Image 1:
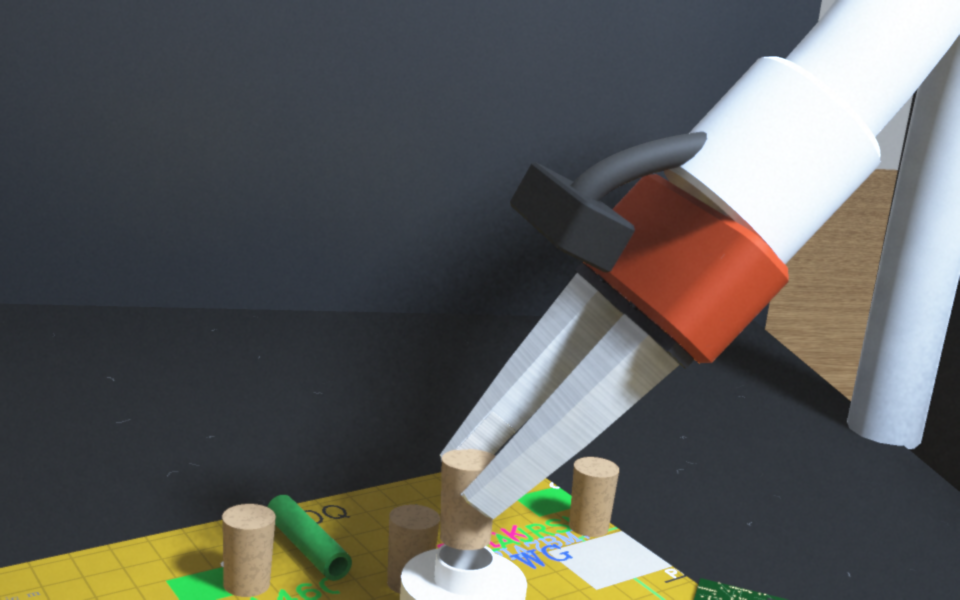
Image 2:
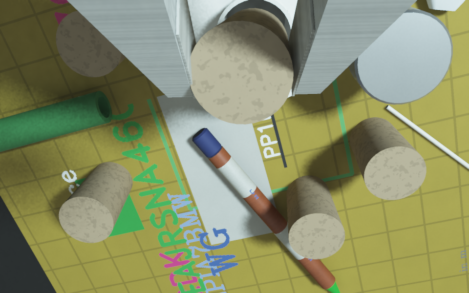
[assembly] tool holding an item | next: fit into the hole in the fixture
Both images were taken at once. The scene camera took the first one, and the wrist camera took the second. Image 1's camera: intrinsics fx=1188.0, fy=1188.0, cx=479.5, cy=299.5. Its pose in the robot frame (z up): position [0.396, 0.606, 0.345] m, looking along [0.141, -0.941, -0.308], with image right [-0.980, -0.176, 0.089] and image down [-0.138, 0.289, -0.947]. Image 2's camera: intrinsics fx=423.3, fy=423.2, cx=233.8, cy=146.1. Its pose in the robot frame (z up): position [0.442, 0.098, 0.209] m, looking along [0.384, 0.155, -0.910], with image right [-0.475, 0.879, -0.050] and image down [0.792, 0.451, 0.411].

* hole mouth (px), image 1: [466, 556]
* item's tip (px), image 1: [465, 538]
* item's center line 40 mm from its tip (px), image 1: [470, 459]
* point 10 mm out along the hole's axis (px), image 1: [467, 537]
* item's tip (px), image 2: [252, 44]
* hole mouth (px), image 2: [255, 37]
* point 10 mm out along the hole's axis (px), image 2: [255, 42]
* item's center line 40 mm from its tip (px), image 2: [240, 75]
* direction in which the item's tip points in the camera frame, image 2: [0.12, -0.41, 0.90]
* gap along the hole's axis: 9 mm
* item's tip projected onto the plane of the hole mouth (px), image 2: [253, 40]
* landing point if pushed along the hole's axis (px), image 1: [463, 555]

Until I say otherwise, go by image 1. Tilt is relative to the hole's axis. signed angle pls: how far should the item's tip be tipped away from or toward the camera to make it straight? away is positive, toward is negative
+4°

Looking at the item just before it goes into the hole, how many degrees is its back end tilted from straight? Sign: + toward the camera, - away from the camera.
-4°

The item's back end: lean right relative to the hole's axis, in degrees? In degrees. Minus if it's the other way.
-1

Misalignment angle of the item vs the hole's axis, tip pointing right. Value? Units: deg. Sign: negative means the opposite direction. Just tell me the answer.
1

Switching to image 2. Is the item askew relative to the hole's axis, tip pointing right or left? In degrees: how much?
right, 4 degrees
